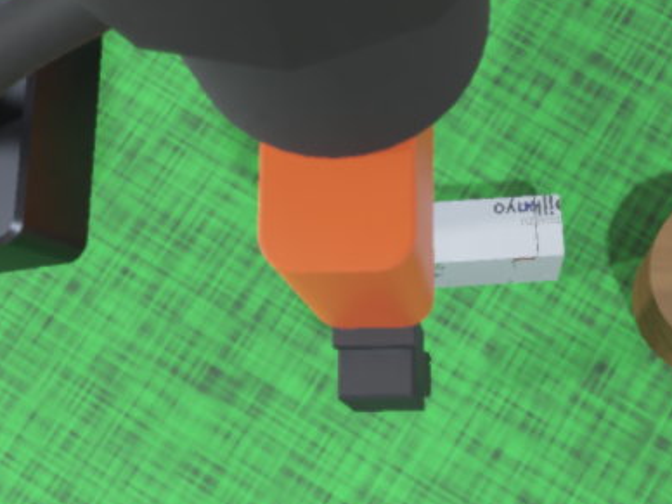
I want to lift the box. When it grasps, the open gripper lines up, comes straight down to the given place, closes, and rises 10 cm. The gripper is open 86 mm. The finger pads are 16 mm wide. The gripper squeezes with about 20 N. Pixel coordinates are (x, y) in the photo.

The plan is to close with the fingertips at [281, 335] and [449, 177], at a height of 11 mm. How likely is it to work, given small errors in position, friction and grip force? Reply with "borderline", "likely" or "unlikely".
unlikely
